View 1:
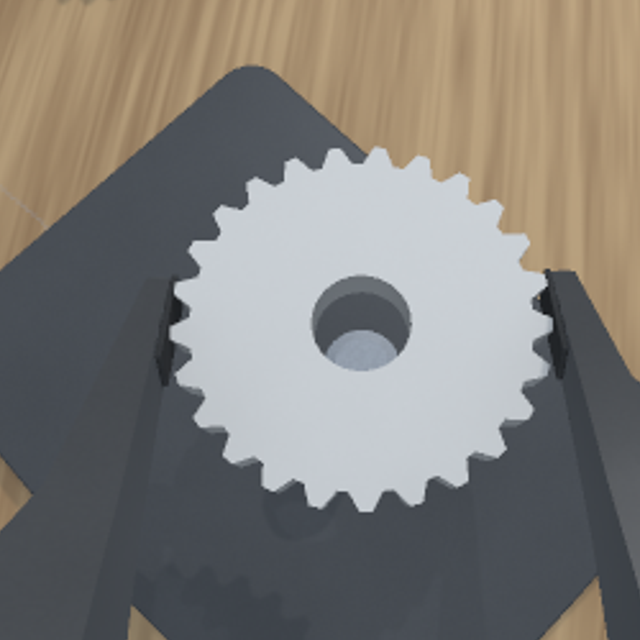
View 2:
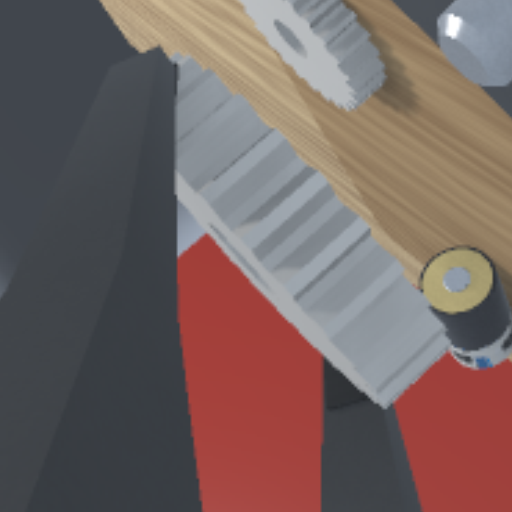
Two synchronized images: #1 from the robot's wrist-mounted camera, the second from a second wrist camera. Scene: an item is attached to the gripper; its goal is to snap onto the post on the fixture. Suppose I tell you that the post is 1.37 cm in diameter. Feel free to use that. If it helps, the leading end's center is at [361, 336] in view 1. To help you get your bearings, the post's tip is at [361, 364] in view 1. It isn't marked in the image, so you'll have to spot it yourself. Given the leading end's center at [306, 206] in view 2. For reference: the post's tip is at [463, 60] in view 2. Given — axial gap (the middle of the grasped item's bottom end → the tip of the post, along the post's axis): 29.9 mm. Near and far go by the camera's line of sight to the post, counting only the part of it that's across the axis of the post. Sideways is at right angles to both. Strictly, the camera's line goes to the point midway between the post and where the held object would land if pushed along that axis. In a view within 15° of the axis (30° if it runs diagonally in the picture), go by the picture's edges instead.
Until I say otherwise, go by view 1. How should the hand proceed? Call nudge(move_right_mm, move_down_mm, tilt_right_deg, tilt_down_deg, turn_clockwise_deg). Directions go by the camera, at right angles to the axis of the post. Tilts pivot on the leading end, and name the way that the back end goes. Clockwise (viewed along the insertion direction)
nudge(-0.1, 0.0, 0, 0, 0)
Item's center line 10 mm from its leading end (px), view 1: [361, 324]
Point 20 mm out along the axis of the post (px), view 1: [361, 346]
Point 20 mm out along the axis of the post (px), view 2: [360, 157]
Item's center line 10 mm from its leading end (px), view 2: [249, 255]
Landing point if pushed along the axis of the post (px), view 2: [463, 60]
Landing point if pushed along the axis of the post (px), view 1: [362, 364]
